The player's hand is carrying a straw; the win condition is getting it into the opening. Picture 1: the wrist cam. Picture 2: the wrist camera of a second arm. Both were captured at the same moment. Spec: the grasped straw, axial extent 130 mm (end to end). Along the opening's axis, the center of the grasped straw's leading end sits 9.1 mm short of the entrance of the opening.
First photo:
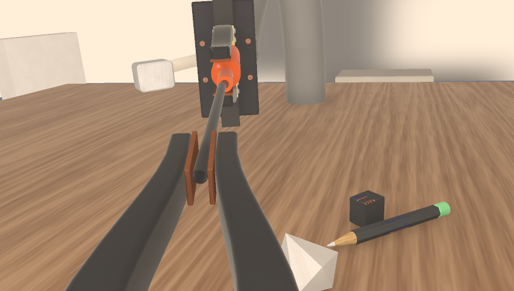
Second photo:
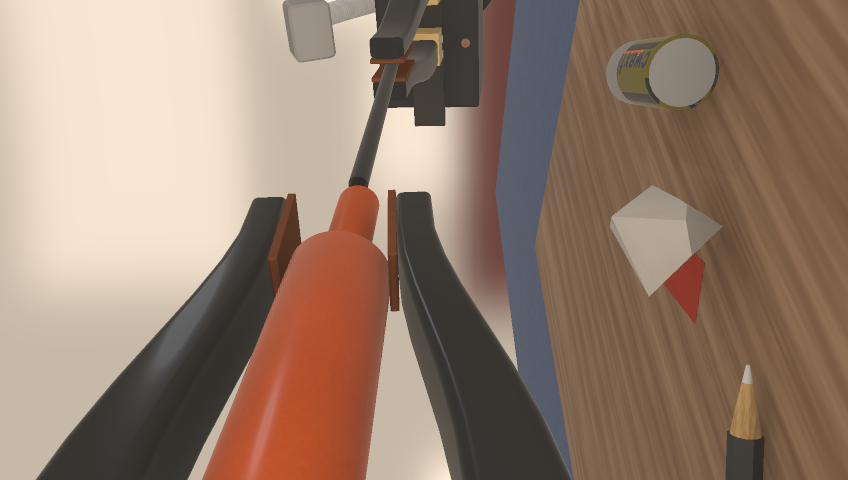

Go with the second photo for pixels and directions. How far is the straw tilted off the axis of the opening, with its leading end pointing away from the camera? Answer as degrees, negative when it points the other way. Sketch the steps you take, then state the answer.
Leading end at (358, 184)
50 mm back along its center line: (376, 119)
If it were straight, that would be at (375, 122)
The difference has a component of 3.8 px toward the camera
At about 2.97 px/mm, that's 3.8 / 2.97 = 1.3 mm
Its tail end leans asin(1.3 / 50) = 1° that way, so its leading end points away from the camera
=> 1
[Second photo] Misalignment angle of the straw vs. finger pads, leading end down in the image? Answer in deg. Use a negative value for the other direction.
2
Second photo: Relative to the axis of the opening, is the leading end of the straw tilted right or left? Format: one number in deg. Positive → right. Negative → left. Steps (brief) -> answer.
Leading end at (358, 184)
50 mm back along its center line: (376, 119)
If it were straight, that would be at (375, 122)
The difference has a component of 0.1 px right
At about 3.13 px/mm, that's 0.1 / 3.13 = 0.0 mm
Its tail end leans asin(0.0 / 50) = 0° that way
=> 0
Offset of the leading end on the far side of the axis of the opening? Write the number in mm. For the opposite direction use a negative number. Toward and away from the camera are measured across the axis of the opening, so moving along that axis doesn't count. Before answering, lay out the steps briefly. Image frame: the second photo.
The second photo: leading end at (358, 184), opening at (358, 204)
The first photo: leading end at (221, 86), opening at (224, 84)
Let g be the gap along the axis, d the offset away from the second photo's camera, and s the offset to the right in the second photo
s ≈ -1.4 mm
In the second photo it looks 4.8 mm out along the axis: 0.44 g - 0.9 d - 0.01 s = 4.8
In the first photo it looks -1.5 mm across the axis (right is positive): 0.88 d + 0.48 s = -1.5
Solving: g = 9.0 mm, d = -0.9 mm
=> -0.9
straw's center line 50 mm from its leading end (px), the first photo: (216, 108)
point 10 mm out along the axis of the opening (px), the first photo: (224, 87)
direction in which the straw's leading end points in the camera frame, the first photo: [-0.02, -0.36, 0.93]
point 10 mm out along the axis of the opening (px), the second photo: (363, 188)
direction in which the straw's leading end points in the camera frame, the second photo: [-0.03, 0.49, -0.87]
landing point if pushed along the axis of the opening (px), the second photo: (354, 199)
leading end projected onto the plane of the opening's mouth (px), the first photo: (222, 82)
